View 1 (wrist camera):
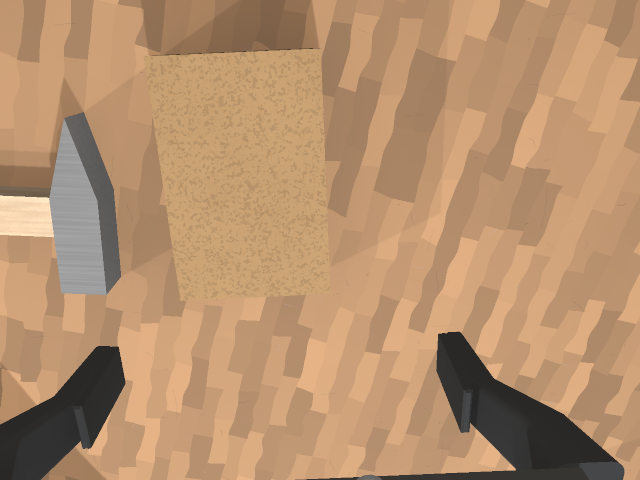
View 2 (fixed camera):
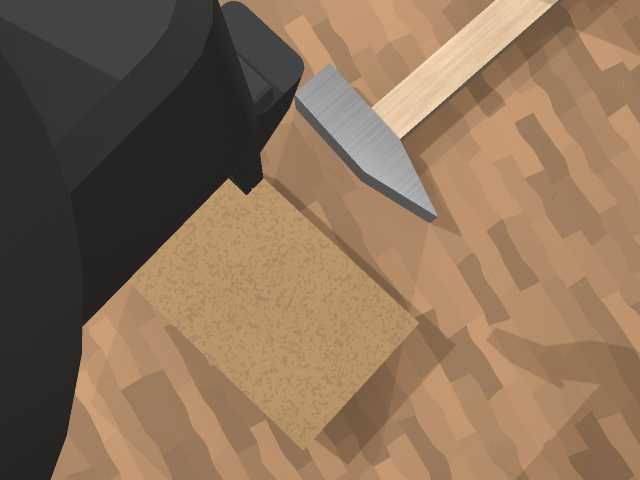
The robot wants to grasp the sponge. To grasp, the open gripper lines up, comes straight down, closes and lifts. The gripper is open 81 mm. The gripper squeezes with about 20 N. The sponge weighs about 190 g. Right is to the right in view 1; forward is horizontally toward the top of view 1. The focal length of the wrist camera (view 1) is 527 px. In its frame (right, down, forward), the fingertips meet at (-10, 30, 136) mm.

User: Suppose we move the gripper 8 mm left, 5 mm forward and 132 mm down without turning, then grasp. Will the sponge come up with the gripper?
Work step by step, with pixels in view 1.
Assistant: Open fingertips: (193, 202) and (358, 196)
Their height above the table: 6 mm
Way in: a finger hits the sponge at (179, 228).
Answer: No

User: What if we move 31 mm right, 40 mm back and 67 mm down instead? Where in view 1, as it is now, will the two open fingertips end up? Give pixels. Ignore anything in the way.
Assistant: (266, 352) and (466, 344)

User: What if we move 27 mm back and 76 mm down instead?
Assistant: (192, 314) and (389, 306)

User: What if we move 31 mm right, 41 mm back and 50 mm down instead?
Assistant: (264, 380) and (480, 371)
